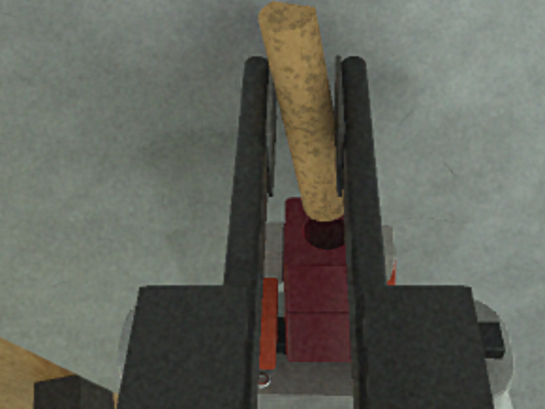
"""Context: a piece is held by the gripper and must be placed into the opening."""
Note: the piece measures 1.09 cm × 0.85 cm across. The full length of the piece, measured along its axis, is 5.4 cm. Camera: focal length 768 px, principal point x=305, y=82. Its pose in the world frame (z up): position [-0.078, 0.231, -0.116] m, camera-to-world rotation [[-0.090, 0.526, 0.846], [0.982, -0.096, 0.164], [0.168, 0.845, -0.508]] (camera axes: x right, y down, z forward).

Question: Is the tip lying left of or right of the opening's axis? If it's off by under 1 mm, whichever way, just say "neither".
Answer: neither
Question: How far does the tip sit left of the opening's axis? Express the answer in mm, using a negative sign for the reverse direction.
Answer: 0.4
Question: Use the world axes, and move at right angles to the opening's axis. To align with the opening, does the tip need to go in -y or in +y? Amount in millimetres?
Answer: +y, 3.3 mm
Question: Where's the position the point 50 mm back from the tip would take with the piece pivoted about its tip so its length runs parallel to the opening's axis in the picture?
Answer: x=331, y=28
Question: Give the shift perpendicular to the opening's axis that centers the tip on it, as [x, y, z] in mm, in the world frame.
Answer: [3.7, 3.3, -11.6]
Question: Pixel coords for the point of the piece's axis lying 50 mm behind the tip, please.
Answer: x=290, y=30
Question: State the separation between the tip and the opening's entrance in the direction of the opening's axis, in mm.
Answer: 25.3 mm
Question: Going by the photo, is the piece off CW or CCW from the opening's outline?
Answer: It's off 25° CW.
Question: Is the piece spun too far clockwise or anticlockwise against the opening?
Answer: clockwise
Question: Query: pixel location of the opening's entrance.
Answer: x=327, y=229
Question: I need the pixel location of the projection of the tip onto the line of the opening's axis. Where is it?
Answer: x=329, y=163
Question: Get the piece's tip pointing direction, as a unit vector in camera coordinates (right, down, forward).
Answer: [0.15, 0.75, 0.64]
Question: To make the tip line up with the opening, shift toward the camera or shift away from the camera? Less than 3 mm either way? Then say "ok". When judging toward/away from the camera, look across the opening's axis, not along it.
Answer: away
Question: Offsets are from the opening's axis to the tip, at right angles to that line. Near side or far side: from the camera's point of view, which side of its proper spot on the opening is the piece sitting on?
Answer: Near side
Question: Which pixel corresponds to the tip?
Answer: x=326, y=202
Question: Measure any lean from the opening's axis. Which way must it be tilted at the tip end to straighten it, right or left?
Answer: left
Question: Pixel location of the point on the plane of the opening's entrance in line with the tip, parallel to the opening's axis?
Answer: x=324, y=269
